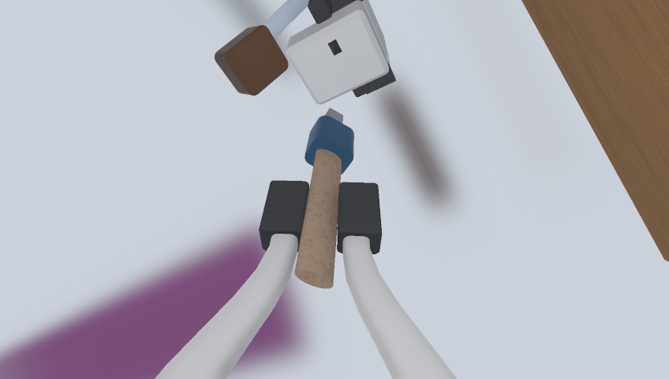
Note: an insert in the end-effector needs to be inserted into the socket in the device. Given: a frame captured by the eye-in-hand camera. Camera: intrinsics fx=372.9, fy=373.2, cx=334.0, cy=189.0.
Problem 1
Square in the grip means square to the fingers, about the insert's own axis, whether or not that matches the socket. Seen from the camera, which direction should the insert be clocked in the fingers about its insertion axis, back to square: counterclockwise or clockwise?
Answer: counterclockwise
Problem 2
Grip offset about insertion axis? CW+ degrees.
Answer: +30.3°
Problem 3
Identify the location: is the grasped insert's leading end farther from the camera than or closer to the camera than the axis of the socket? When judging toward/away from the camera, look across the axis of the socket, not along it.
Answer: farther
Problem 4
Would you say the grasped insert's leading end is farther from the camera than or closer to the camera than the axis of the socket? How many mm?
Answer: farther, 1 mm
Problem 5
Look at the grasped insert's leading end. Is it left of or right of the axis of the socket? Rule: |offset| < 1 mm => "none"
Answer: none
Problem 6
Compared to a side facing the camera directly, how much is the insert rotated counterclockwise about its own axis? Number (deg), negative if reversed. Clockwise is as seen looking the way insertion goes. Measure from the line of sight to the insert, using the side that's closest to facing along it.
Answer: -24.3
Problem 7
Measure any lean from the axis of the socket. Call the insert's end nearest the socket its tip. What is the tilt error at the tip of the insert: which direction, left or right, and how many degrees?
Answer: Right, 2.4°
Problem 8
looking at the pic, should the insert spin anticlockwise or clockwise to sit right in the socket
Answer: clockwise
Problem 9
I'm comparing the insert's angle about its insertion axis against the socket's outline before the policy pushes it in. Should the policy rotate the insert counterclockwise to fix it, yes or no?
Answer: No.
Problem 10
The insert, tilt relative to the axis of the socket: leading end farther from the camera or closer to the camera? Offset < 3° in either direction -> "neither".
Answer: farther
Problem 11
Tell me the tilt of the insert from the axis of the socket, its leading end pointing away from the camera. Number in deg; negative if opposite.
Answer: +4.4
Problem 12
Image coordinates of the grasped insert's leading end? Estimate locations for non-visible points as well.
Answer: (334, 114)
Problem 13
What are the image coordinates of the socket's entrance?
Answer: (335, 47)
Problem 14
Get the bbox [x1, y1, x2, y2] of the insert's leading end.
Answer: [325, 107, 343, 122]
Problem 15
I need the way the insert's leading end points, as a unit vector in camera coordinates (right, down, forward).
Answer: [0.05, -0.61, 0.79]
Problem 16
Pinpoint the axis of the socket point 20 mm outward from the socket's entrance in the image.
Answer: (334, 66)
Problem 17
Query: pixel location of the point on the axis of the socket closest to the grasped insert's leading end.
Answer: (332, 112)
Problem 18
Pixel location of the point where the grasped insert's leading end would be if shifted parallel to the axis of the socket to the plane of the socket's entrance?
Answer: (336, 50)
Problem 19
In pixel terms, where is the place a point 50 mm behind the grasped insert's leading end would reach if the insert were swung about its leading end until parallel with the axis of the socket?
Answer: (330, 225)
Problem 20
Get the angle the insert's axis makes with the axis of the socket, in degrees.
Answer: 5.0°
